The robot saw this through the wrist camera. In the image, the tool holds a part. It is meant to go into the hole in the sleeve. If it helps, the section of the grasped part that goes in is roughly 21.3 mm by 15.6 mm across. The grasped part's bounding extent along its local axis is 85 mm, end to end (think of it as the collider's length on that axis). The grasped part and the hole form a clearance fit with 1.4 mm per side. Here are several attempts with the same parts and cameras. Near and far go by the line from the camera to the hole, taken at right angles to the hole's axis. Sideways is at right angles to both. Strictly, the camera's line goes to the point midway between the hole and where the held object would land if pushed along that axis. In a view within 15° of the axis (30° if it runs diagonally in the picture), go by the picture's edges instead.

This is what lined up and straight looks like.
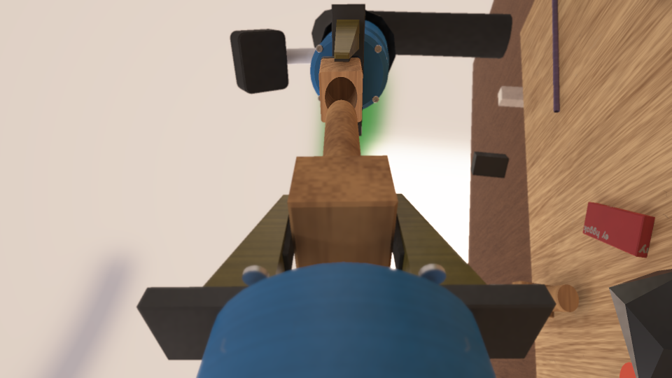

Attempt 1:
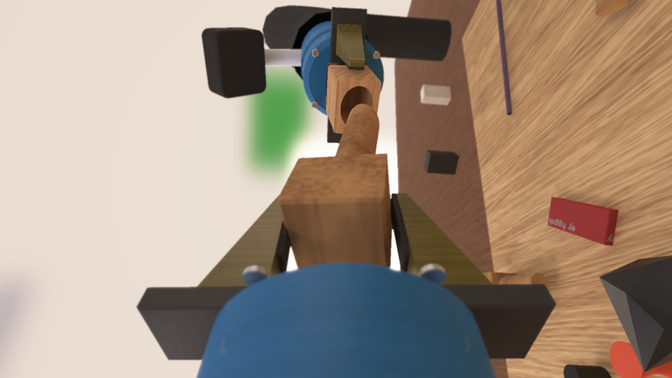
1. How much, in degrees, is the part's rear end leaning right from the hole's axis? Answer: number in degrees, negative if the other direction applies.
-16

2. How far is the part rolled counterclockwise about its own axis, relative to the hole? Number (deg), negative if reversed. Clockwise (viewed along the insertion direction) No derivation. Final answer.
+12

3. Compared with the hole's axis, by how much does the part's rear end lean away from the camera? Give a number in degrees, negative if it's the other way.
-12

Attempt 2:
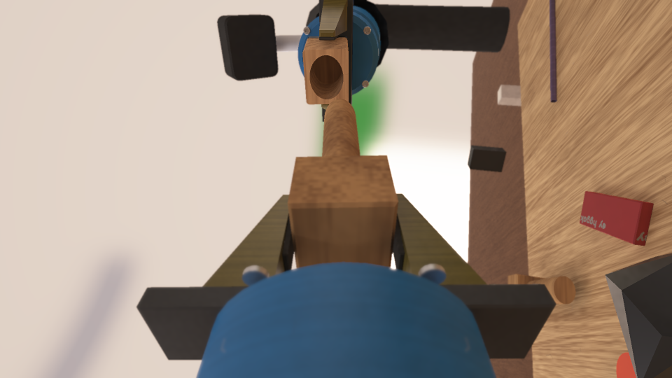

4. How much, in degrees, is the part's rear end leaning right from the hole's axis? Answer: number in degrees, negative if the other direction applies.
+1

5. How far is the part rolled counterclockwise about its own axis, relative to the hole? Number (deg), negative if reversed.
0

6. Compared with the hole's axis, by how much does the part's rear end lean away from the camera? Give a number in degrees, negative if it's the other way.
0
